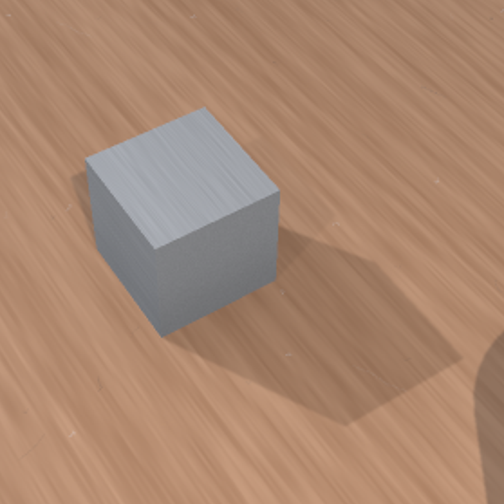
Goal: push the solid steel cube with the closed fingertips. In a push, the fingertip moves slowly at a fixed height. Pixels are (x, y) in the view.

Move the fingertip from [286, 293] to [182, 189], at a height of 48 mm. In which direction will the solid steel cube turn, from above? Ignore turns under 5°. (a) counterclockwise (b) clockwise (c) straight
c
